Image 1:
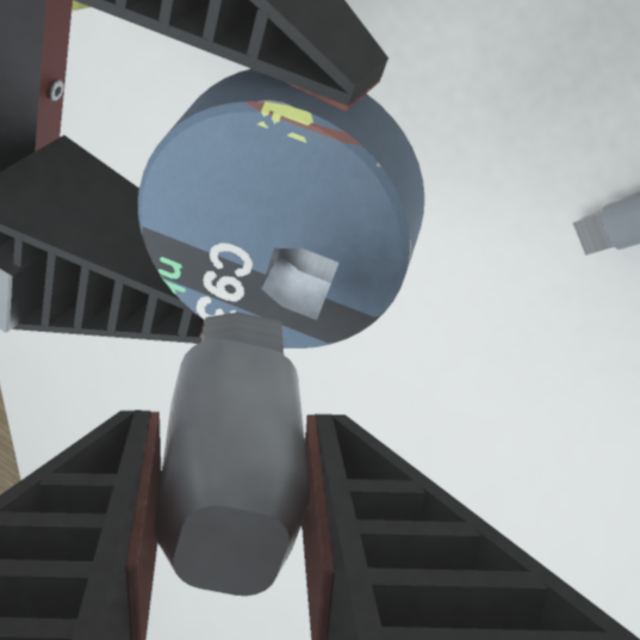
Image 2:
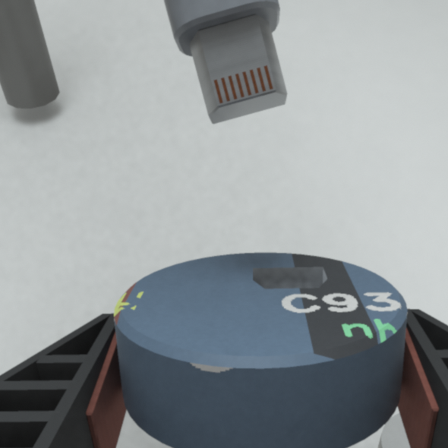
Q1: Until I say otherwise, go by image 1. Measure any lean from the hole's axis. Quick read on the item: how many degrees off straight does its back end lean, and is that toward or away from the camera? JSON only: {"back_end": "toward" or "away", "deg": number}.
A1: {"back_end": "toward", "deg": 15.8}

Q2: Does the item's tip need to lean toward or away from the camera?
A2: It needs to lean toward the camera.

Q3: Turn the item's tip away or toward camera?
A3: toward

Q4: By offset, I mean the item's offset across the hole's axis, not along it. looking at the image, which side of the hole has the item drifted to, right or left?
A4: left

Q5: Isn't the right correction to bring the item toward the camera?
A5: No

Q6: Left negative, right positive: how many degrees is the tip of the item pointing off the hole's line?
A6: -13.2°
